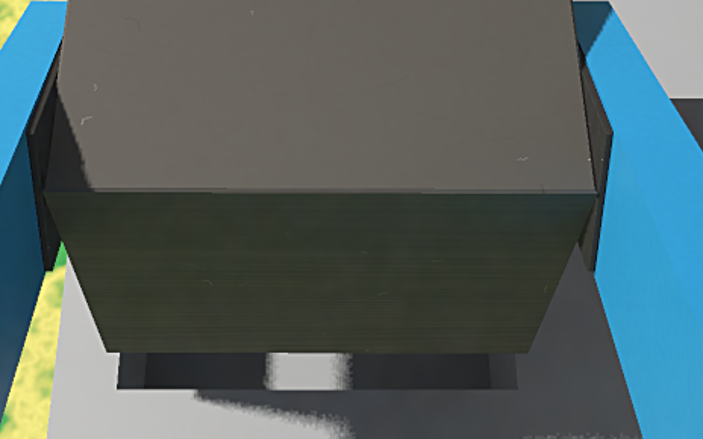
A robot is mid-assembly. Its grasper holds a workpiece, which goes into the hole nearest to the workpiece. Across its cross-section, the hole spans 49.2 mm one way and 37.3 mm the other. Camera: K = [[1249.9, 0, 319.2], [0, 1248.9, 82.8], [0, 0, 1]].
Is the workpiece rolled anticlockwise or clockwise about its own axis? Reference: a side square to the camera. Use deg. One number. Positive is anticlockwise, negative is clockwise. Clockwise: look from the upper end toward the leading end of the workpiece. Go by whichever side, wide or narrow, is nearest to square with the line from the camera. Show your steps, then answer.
Across its leading end, its midline runs from (120, 210) to (514, 211)
Square to the camera, that would run from (120, 207) to (514, 213)
So it's rolled about 1° anticlockwise
So: 1

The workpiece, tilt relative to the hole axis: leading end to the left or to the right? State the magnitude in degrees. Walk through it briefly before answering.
Leading end at (317, 210)
30 mm back along its center line: (319, 82)
If it were straight, that would be at (317, 83)
The difference has a component of 2.4 px to the right
At about 9.77 px/mm, that's 2.4 / 9.77 = 0.2 mm
Its upper end leans asin(0.2 / 30) = 0° that way
So: 0 degrees

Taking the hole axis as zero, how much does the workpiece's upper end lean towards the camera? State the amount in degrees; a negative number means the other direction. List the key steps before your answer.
Leading end at (317, 210)
30 mm back along its center line: (319, 82)
If it were straight, that would be at (317, 83)
The difference has a component of 1.2 px further from the camera
At about 8.32 px/mm, that's 1.2 / 8.32 = 0.1 mm
Its upper end leans asin(0.1 / 30) = 0° that way
So: 0
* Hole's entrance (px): (317, 249)
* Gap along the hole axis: 11.2 mm
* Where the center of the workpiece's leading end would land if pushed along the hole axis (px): (317, 248)
